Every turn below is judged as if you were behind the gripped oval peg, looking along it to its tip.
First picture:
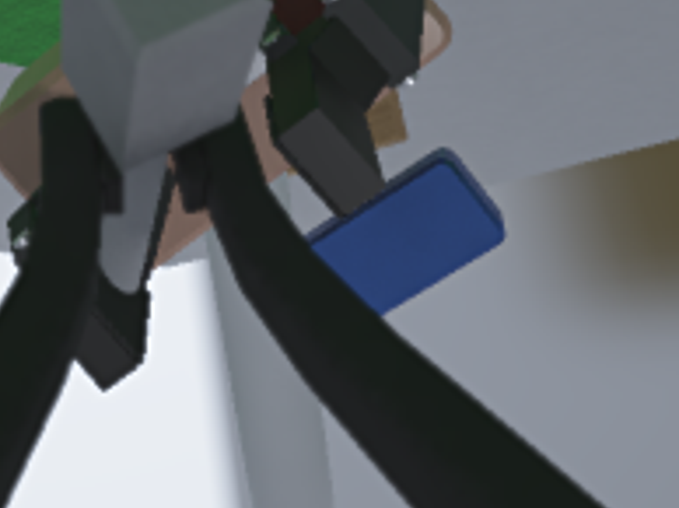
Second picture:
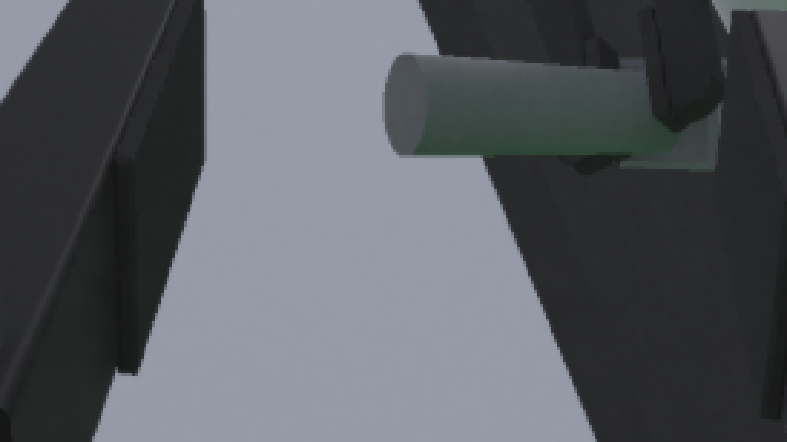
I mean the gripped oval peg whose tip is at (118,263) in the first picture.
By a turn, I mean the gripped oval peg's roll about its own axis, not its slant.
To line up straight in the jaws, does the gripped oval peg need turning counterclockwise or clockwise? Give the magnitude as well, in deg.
clockwise, 25°
